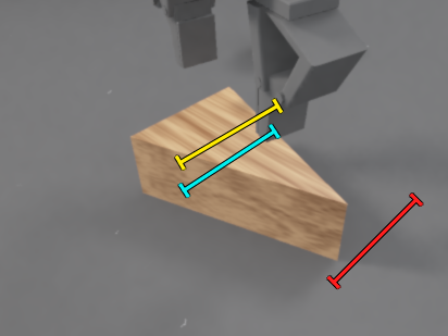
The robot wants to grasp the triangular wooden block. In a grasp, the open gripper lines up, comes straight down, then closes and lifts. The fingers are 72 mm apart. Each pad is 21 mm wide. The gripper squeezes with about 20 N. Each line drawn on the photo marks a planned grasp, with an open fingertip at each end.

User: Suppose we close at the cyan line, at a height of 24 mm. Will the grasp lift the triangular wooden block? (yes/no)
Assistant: yes
